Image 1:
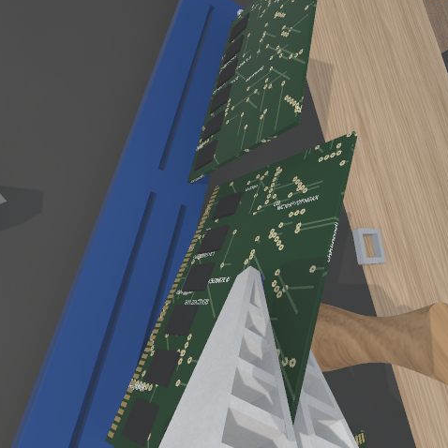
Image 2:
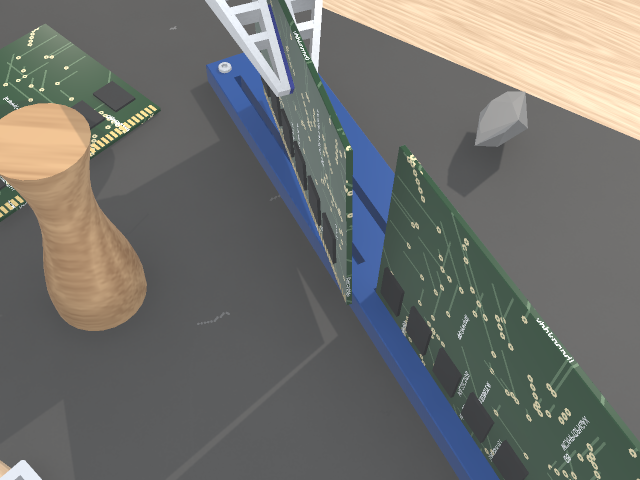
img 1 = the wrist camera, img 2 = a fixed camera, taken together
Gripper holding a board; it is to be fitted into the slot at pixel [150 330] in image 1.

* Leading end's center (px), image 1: x=171, y=292
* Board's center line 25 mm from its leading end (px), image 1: x=211, y=290
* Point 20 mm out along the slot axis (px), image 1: x=176, y=331
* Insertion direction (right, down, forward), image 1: [-0.55, 0.29, 0.78]
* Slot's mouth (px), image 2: x=293, y=161
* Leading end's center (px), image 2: x=303, y=187
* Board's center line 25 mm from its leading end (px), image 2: x=299, y=136
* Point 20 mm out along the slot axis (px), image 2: x=293, y=119
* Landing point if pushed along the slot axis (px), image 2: x=303, y=191
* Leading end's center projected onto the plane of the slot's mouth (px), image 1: x=168, y=293

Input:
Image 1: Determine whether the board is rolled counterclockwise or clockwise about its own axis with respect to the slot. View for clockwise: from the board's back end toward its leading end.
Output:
Clockwise

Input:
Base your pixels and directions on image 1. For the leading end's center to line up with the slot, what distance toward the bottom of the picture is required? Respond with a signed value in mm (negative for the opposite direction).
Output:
12.0

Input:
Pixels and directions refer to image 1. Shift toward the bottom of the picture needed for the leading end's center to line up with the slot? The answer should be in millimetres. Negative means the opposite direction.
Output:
12.0

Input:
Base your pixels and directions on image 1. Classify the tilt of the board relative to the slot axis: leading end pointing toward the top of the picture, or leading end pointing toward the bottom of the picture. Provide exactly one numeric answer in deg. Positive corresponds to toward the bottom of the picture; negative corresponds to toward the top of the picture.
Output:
-1

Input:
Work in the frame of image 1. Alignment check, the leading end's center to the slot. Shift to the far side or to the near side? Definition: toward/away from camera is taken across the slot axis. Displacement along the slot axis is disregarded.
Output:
Near side

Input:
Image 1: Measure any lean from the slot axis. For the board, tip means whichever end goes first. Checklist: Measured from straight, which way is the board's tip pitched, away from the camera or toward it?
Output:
The tip is pitched 3° toward the camera.

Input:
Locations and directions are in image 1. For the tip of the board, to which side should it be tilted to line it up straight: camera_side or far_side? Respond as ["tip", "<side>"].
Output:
["tip", "far_side"]
